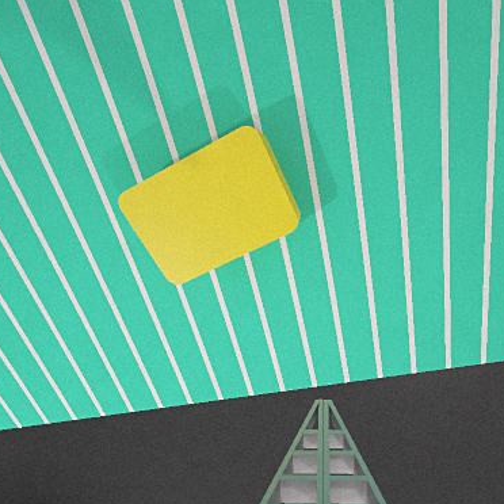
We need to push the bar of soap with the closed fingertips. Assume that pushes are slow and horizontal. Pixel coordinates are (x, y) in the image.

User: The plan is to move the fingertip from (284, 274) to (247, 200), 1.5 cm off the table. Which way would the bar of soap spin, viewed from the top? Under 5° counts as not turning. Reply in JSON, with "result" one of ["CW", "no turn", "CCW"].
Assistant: {"result": "CCW"}
